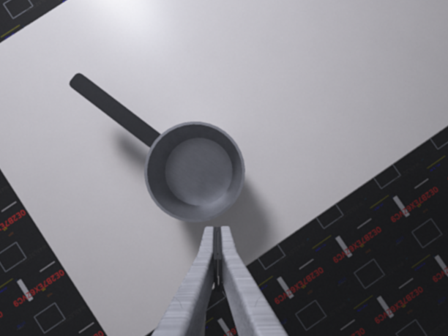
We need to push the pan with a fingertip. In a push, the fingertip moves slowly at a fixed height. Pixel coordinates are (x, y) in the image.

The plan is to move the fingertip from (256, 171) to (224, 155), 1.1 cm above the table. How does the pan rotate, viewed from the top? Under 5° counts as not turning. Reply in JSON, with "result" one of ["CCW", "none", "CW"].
{"result": "CCW"}

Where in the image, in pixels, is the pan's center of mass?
(192, 167)

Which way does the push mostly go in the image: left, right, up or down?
left
